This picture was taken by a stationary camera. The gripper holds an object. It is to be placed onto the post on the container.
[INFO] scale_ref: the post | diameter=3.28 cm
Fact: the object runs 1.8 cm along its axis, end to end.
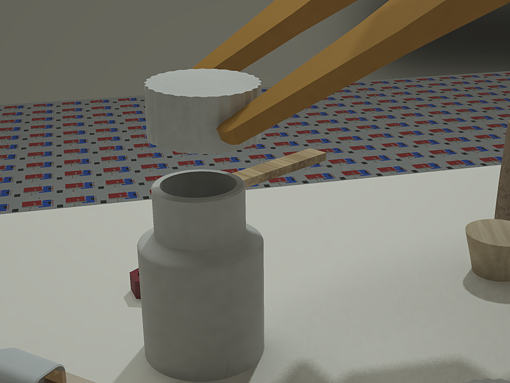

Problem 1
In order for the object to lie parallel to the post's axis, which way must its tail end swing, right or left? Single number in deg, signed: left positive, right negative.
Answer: 1.0
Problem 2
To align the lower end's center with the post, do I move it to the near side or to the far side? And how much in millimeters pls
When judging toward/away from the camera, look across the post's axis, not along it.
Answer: far side, 6.3 mm
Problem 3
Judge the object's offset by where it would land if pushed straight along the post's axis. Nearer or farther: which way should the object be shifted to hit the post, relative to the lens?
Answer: Farther
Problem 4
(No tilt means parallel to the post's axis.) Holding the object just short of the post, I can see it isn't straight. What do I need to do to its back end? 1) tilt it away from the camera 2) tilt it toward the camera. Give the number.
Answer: 1
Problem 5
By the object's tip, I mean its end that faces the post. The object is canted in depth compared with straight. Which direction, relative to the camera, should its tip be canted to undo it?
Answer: Toward the camera
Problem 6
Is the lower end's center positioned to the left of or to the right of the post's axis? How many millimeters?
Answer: right, 2.5 mm
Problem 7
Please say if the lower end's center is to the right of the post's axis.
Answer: yes
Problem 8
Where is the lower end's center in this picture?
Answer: x=204, y=135
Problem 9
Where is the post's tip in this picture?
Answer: x=198, y=183
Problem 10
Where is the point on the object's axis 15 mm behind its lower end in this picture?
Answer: x=203, y=91
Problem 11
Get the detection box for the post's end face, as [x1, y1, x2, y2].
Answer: [153, 169, 243, 200]
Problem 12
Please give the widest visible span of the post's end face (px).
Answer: 90 px
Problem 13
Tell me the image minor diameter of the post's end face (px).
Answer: 31 px
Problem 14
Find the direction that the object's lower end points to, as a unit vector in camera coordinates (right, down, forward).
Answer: [-0.01, 0.92, 0.38]
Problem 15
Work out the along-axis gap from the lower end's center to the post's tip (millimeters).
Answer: 19.3 mm
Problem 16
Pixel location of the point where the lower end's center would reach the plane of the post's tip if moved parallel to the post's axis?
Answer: x=206, y=190
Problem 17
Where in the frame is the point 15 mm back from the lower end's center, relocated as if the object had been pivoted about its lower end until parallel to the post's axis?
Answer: x=202, y=90
